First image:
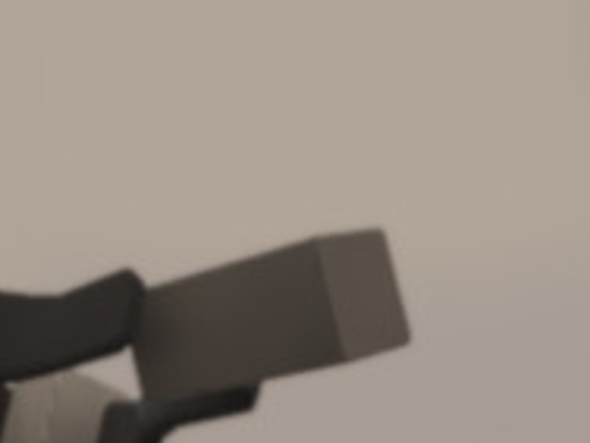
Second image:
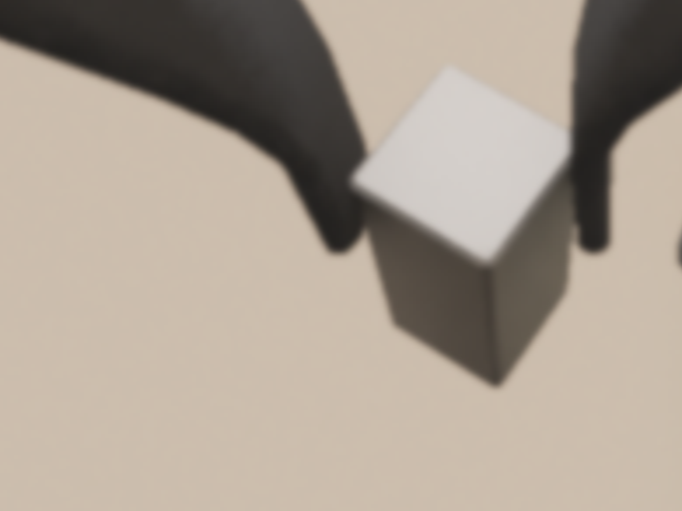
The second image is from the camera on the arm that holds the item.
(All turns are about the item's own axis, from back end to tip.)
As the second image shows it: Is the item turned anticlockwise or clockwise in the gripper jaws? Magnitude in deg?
31° clockwise
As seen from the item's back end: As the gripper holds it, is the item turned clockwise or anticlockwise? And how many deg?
31° clockwise
